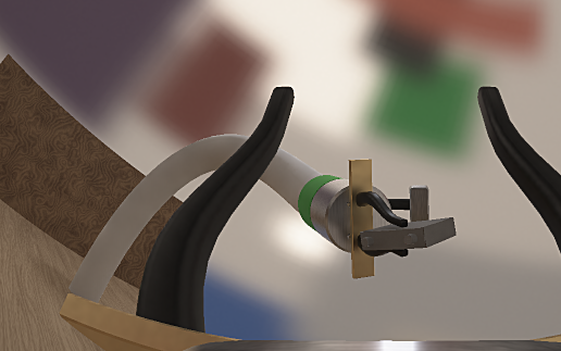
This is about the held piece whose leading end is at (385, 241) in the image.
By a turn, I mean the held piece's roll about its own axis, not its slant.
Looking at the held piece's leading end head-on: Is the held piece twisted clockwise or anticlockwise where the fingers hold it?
Anticlockwise

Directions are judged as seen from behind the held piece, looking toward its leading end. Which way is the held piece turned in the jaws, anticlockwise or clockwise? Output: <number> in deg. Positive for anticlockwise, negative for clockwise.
-11
